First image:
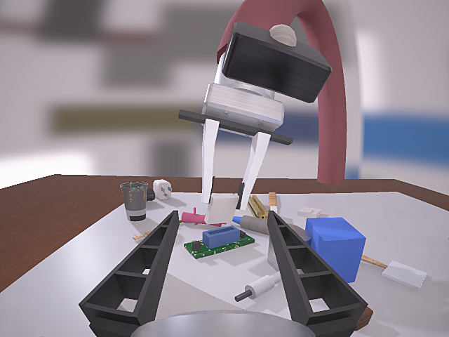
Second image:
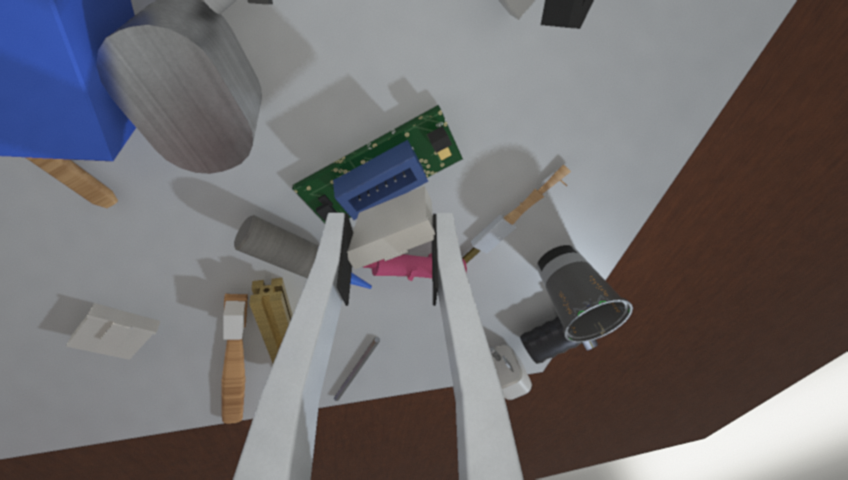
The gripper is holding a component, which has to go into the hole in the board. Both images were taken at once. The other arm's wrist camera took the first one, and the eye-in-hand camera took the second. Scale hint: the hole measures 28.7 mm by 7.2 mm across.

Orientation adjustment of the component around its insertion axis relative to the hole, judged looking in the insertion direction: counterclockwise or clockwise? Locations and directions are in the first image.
counterclockwise

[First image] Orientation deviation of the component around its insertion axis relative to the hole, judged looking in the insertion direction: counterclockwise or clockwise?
clockwise

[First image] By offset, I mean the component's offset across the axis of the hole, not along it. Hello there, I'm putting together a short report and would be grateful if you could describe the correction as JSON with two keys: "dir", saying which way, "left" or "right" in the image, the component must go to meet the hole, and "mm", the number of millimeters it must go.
{"dir": "right", "mm": 3}

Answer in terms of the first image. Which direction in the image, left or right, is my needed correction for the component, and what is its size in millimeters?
Right, 3 mm

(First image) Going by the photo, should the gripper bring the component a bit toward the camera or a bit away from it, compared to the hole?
A bit toward the camera, 1 mm.

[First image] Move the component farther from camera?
No

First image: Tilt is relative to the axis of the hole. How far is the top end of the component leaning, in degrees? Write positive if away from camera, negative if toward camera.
-13°

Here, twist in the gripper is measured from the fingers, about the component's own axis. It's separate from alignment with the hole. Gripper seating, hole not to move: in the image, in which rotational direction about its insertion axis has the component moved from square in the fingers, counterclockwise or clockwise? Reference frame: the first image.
Counterclockwise

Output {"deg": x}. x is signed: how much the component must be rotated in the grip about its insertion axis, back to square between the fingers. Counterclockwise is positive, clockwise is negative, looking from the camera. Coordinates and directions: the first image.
{"deg": -24}

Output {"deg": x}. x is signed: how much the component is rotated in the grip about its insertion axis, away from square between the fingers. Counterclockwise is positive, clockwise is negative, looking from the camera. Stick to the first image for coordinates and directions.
{"deg": 24}

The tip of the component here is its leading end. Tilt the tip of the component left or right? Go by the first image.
Right

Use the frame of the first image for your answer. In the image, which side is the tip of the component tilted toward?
Left

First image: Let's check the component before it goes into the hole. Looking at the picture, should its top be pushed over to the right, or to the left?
Left
